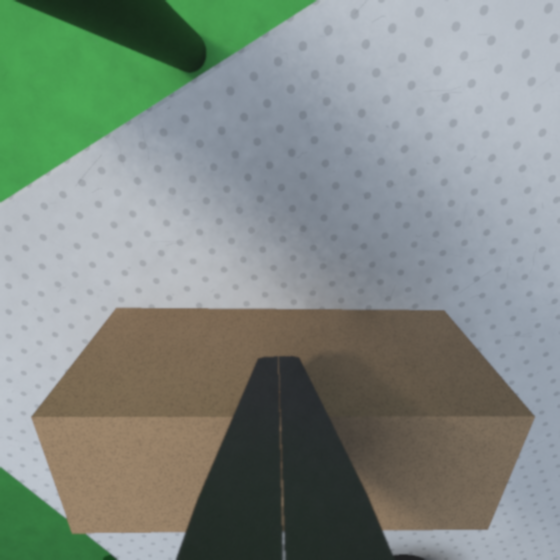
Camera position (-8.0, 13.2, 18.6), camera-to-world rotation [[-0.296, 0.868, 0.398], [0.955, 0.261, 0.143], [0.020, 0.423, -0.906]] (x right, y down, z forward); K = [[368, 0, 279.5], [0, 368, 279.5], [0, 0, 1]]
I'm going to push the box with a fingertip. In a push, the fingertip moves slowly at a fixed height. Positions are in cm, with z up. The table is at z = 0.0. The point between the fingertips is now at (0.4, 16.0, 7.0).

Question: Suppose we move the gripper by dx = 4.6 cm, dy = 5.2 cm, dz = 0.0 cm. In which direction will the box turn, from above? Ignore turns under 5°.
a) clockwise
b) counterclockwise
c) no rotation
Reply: a
